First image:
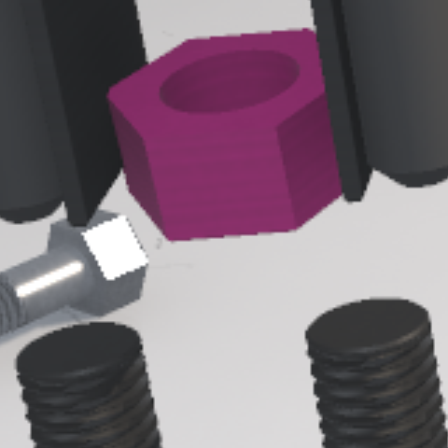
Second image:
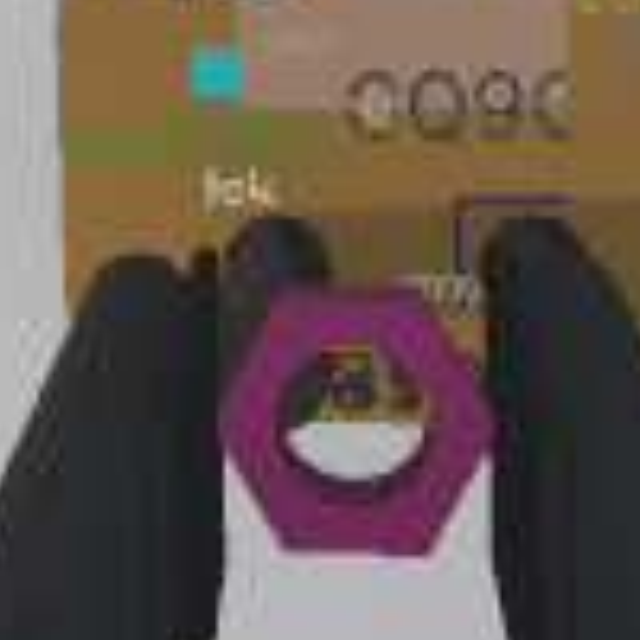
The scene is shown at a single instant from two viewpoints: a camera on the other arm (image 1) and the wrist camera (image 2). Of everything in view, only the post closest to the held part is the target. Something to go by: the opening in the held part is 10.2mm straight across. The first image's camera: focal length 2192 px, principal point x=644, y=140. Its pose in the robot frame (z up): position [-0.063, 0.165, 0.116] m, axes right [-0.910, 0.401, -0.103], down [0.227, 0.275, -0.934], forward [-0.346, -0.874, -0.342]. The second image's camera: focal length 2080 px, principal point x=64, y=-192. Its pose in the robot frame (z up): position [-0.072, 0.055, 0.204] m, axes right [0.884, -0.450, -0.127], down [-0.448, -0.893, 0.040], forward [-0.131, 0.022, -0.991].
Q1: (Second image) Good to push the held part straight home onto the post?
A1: Not yet. Tilt the held part's rear end 8° away from the viewer, pivoting on its leading end. Move the held part 6.2 mm to the left and 2.6 mm away from the viewer. Then push it straight on.
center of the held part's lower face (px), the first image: x=251, y=183
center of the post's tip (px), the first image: x=366, y=322
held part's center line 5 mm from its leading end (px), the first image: x=239, y=123
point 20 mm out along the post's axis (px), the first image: x=327, y=76
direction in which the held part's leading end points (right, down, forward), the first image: [0.10, 0.88, 0.46]
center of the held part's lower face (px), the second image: x=352, y=402
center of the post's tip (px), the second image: x=266, y=374
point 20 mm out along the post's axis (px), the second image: x=256, y=469
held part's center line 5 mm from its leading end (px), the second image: x=353, y=416
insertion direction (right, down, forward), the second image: [0.13, -0.04, 0.99]
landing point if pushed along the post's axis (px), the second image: x=350, y=346
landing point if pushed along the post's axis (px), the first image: x=279, y=342
